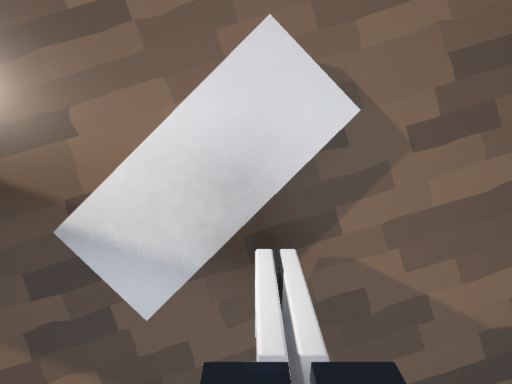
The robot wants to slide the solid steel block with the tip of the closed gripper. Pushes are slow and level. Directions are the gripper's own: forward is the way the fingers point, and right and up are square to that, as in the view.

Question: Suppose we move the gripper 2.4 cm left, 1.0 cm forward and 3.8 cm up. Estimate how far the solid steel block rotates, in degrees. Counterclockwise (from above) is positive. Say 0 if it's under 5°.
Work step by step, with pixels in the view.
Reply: The push goes from (274, 272) to (215, 175).
In the view, it goes mostly up.
The center of mass is at (211, 172).
The push's line passes through the center of mass.
Pushing up, through the center of mass, slides it with almost no turn.
Answer: 0

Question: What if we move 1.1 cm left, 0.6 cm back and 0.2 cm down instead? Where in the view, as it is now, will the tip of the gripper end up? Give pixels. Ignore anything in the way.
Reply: (246, 285)
